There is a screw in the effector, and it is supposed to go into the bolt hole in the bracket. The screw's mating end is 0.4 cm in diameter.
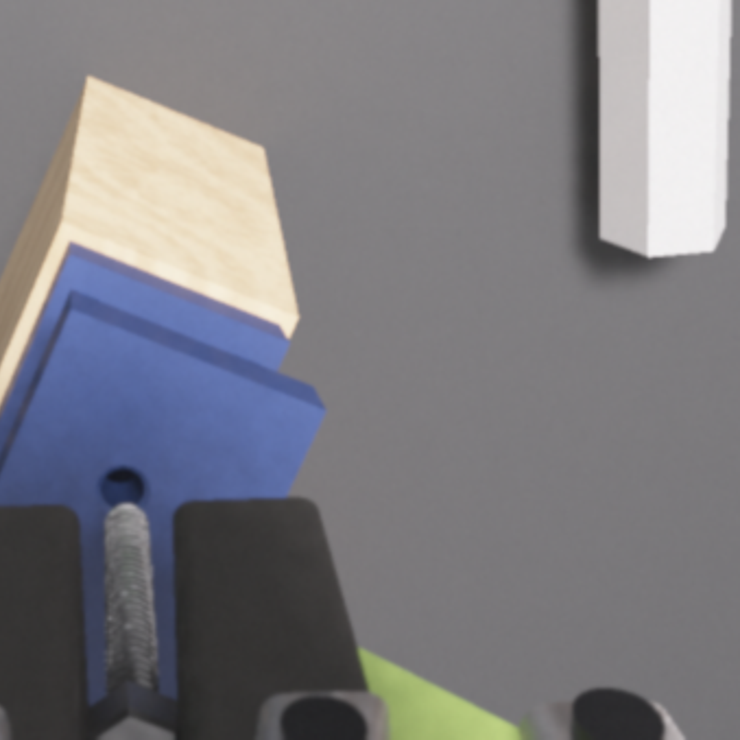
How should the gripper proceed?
Swing the screw's back end 2° closer to the camera, pivoting on its leading end. Then push it straight in.

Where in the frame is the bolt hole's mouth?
(122, 491)

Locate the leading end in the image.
(126, 523)

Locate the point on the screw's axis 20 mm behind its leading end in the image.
(131, 648)

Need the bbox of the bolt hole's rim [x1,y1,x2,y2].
[100, 470, 144, 512]

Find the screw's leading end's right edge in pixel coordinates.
(147, 521)

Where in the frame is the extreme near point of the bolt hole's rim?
(120, 470)

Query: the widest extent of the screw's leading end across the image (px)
43

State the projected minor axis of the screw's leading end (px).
39

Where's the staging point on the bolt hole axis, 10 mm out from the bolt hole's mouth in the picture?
(127, 538)

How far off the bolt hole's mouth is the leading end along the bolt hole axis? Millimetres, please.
7.0 mm

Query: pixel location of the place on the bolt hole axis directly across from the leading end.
(126, 523)

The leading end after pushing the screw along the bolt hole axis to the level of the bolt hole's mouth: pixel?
(122, 490)

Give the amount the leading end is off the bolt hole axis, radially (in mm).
0.1
